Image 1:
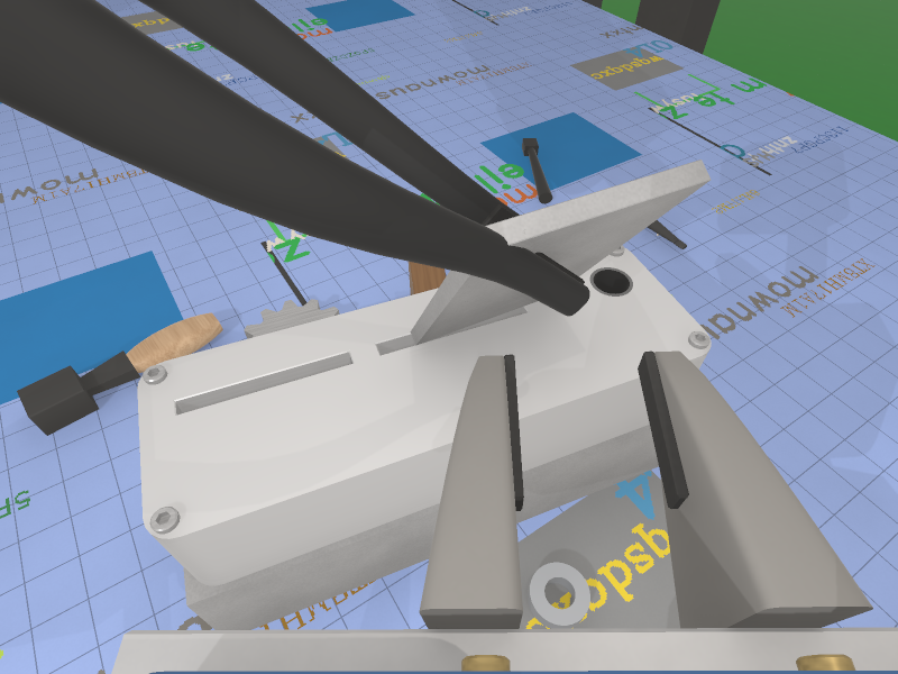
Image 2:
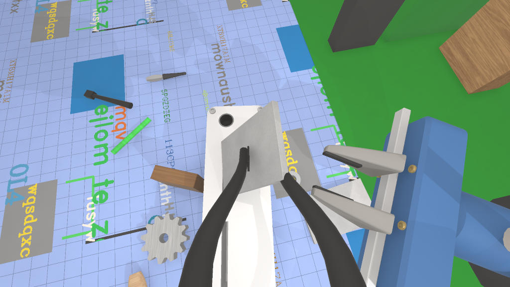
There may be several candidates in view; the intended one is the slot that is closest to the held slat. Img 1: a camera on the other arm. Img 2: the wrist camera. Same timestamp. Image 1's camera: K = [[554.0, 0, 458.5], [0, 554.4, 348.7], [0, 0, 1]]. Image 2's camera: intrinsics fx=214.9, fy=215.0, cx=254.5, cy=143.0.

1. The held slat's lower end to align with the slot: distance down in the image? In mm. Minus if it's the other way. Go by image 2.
11.4

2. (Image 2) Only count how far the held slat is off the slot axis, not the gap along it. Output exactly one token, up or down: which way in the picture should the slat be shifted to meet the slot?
down

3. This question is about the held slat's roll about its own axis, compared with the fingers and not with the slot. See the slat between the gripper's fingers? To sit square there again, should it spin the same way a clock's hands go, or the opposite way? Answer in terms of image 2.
It should spin the same way as a clock's hands, by 4°.

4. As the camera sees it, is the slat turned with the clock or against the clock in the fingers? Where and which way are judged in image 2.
against

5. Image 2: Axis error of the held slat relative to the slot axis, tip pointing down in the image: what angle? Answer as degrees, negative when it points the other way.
2

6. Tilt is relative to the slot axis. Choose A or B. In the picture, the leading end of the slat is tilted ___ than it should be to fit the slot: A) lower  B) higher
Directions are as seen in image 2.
A

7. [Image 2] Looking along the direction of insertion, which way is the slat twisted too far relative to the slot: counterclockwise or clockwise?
counterclockwise

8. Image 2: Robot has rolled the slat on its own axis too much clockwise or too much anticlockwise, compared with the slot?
anticlockwise

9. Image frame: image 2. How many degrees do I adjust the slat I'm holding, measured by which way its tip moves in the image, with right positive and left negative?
31°

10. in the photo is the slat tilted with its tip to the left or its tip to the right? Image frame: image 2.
left

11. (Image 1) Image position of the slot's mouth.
[453, 327]

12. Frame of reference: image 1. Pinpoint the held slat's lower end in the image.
[484, 313]

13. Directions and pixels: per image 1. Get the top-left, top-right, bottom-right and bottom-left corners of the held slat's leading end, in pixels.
[410, 332], [547, 283], [553, 295], [415, 345]

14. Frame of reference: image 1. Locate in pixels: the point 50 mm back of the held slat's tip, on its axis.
[538, 262]

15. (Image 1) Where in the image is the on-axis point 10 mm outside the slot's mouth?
[454, 306]

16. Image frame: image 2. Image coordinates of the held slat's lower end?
[224, 168]

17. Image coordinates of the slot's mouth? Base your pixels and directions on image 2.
[225, 180]

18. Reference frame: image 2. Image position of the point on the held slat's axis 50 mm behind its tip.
[252, 153]

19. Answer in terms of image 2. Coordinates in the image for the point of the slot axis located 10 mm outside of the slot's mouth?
[224, 178]

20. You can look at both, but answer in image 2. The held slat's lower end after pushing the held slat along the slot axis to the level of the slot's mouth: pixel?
[225, 168]

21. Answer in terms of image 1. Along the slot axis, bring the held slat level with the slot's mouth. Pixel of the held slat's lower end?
[484, 317]

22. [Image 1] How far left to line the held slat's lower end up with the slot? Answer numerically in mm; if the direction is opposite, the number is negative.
10.1

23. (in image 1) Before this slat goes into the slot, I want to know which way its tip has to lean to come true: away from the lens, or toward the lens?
Toward the lens
